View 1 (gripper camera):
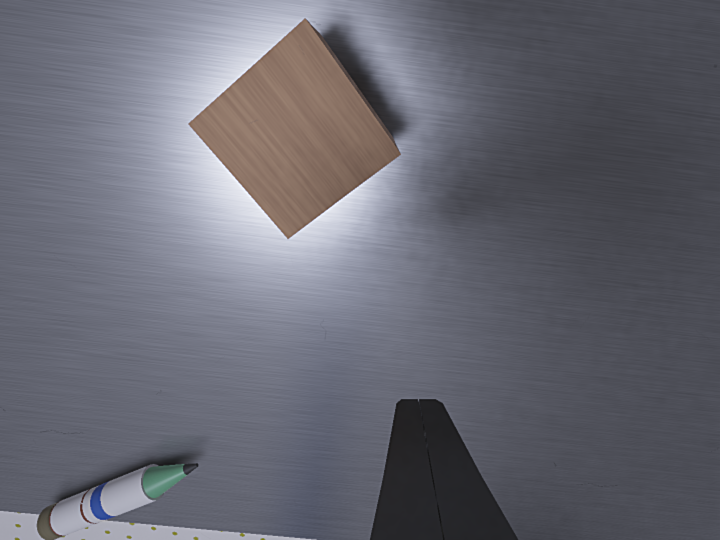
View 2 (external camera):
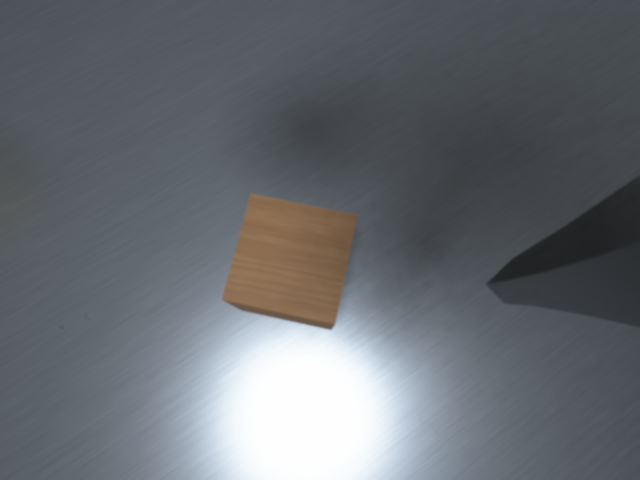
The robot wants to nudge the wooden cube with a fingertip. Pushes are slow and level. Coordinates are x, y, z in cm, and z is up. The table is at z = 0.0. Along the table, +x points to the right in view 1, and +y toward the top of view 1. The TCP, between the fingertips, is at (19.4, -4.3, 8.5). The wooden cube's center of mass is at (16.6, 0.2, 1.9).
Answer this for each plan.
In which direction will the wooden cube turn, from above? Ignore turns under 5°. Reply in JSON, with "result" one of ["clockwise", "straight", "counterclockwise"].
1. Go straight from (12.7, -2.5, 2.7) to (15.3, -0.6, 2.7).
{"result": "straight"}
